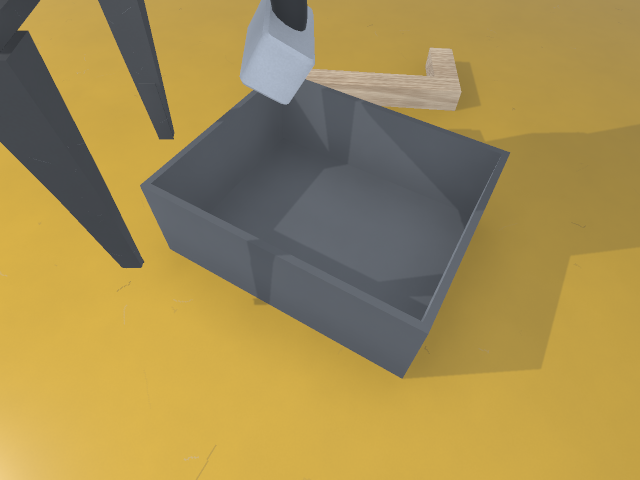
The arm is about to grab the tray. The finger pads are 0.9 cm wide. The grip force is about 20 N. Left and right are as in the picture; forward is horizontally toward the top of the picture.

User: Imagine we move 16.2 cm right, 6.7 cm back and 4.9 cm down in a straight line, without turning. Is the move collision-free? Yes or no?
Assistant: No
